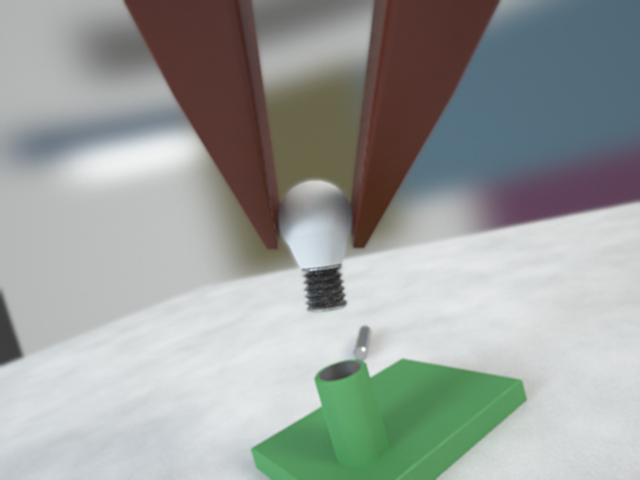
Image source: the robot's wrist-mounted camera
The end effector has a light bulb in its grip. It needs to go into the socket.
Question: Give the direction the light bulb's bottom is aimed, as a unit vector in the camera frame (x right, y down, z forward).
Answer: [0.13, 0.99, -0.01]
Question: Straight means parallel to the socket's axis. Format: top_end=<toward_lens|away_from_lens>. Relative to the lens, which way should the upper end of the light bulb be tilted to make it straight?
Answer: top_end=toward_lens
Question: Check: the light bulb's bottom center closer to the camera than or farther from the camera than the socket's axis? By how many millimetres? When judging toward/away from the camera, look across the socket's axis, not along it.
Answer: 3.9 mm closer
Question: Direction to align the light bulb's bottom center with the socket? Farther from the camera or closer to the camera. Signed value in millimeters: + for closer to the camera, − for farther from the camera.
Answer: -3.9
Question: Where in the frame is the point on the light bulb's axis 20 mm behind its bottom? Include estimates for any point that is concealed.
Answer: (317, 237)
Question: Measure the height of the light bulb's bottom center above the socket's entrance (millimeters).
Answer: 19.5
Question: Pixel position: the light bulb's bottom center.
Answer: (326, 308)
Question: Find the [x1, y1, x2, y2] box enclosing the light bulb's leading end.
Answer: [306, 304, 347, 312]
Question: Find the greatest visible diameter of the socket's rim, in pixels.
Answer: 44
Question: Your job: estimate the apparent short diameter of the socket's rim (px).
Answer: 16
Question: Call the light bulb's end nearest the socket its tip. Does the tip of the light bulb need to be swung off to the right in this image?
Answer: Yes.
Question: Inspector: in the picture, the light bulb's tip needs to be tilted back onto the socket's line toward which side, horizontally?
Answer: Right
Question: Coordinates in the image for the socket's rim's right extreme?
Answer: (361, 364)
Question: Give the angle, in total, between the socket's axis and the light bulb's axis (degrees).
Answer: 9.5
